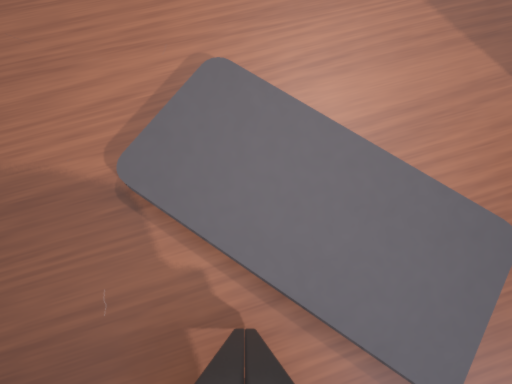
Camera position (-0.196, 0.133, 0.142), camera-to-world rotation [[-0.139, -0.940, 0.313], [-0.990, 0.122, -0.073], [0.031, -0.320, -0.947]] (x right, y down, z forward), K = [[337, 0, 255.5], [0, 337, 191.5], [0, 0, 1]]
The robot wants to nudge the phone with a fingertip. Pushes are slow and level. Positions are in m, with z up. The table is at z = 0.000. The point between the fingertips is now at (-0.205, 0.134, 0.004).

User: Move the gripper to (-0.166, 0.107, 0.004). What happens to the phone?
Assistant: It slides along with almost no turn.

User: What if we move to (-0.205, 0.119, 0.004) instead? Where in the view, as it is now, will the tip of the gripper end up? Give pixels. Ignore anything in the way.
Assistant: (284, 326)
